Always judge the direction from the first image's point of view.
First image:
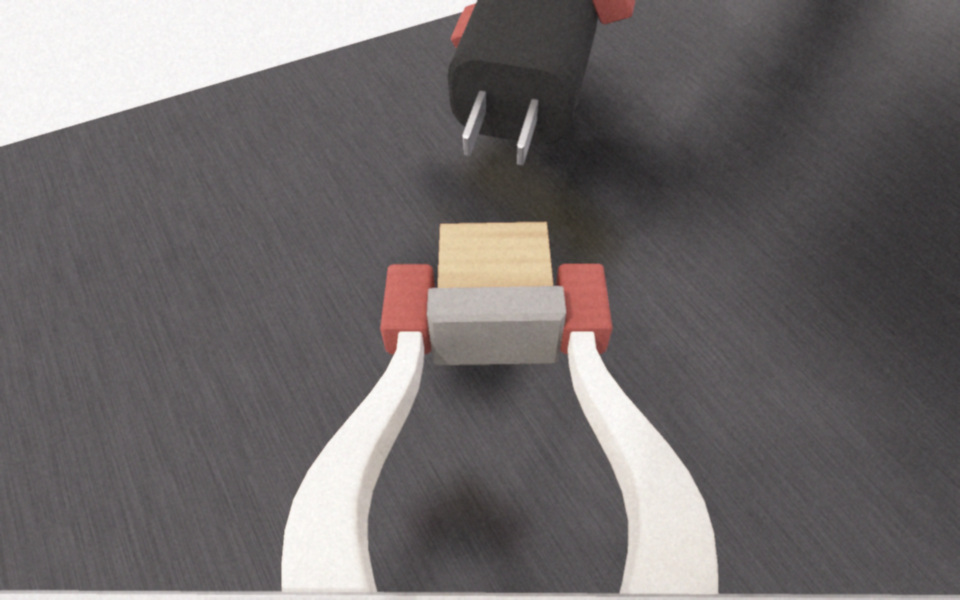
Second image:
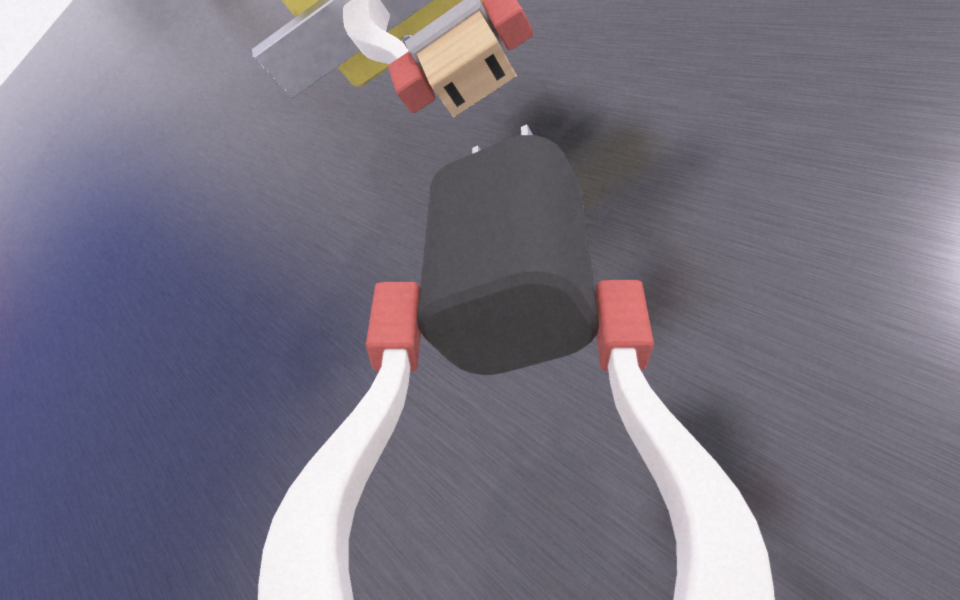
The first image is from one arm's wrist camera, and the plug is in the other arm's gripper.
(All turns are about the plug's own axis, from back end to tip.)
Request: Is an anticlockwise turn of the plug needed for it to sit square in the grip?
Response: yes
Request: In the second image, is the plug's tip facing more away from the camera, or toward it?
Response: away
